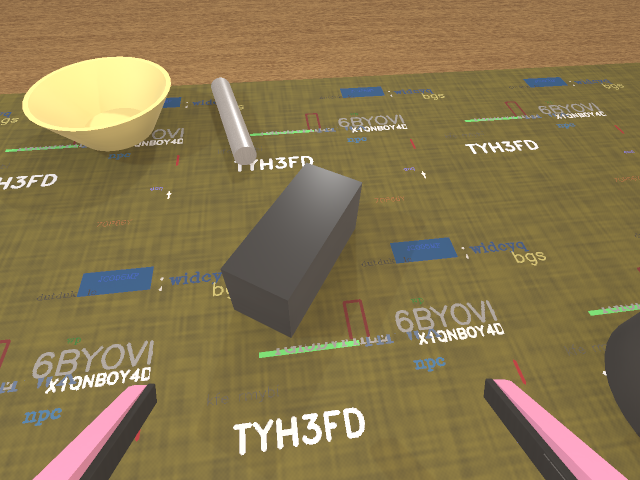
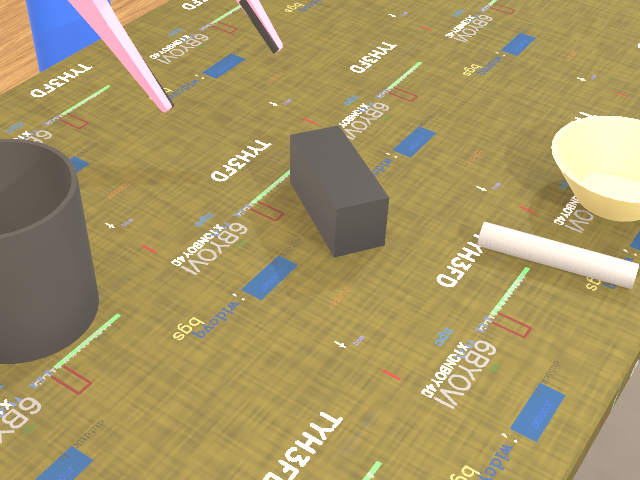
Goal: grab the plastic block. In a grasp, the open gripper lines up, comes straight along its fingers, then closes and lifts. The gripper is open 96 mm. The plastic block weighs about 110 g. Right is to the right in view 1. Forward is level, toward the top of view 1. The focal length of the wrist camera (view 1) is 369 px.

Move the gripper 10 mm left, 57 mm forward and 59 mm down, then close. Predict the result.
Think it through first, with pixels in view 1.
Open fingertips: [206, 308] and [392, 307]
Their height above the table: 11 mm
Way in: clear.
The fingers overlap it by 17 mm from their tips.
They meet a corner or a slope.
That's too steep for friction to hold.
Answer: It slips out as the fingers close.

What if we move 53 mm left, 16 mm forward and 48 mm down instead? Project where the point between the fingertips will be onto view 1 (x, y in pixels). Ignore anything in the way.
[192, 382]

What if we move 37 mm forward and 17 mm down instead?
[320, 304]
